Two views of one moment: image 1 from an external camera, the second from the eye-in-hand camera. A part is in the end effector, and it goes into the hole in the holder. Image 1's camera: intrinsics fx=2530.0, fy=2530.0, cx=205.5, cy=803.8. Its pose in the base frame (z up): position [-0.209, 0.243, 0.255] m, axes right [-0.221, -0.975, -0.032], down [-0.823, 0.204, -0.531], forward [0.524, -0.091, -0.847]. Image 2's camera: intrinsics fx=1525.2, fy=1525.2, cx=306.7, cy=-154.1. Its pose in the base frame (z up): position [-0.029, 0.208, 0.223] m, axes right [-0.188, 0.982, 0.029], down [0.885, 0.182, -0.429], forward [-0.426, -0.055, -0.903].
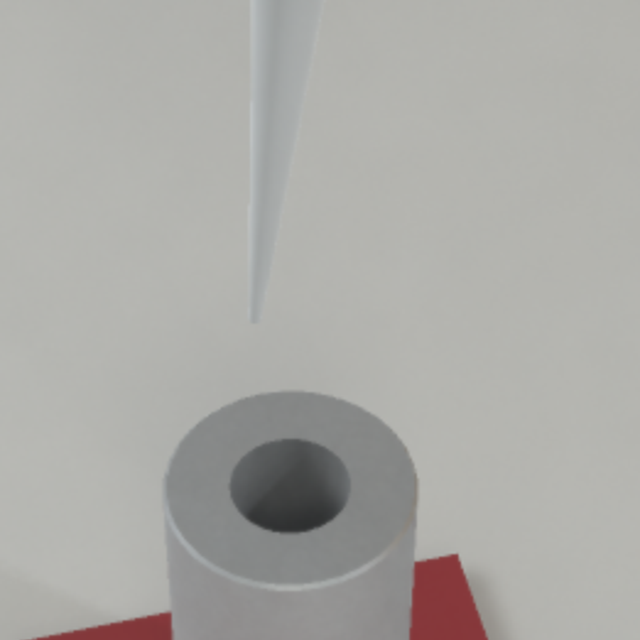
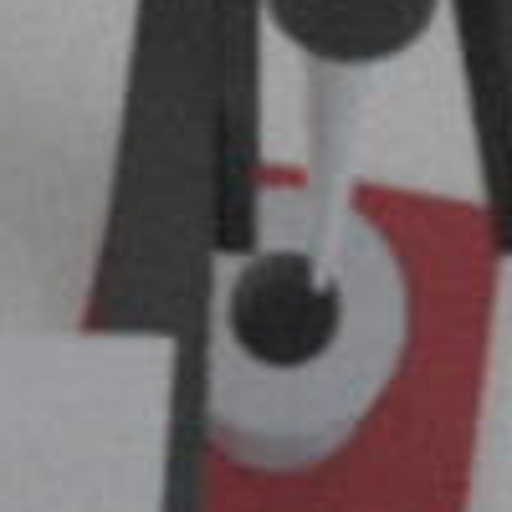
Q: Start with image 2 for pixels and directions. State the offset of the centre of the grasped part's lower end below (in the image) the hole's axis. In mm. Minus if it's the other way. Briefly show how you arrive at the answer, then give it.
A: Bottom at [319, 283], hole at [284, 308]
Gap along the axis ≈ 23.9 mm
Pushed straight in, it lands at [311, 322]
Its miss has a component of 14.3 px down in the image
Scale that way ≈ 9.91 px/mm
Offset = 14.3 / 9.91 = 1.4 mm
=> 1.4

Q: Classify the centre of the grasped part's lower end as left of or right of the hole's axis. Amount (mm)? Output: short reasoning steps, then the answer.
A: Bottom at [319, 283], hole at [284, 308]
Gap along the axis ≈ 23.9 mm
Pushed straight in, it lands at [311, 322]
Its miss has a component of 26.6 px right
Scale that way ≈ 9.57 px/mm
Offset = 26.6 / 9.57 = 2.8 mm
=> 2.8 mm right

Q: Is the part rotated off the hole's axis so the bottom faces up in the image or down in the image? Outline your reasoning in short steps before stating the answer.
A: Bottom at [319, 283]
30 mm back along its center line: [334, 140]
If it were straight, that would be at [334, 213]
The difference has a component of 75.0 px up in the image
At about 13.58 px/mm, that's 75.0 / 13.58 = 5.5 mm
Its rear end leans asin(5.5 / 30) = 11° that way, so its bottom points down in the image
=> Down
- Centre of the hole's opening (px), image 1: [290, 485]
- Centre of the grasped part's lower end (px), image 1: [255, 318]
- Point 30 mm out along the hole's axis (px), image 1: [288, 271]
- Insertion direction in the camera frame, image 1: [0.03, 0.53, 0.85]
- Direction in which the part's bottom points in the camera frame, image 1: [-0.04, 0.38, 0.92]
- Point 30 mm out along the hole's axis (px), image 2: [289, 254]
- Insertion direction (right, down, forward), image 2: [-0.03, 0.43, 0.90]
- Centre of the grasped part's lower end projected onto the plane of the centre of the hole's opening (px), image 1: [258, 484]
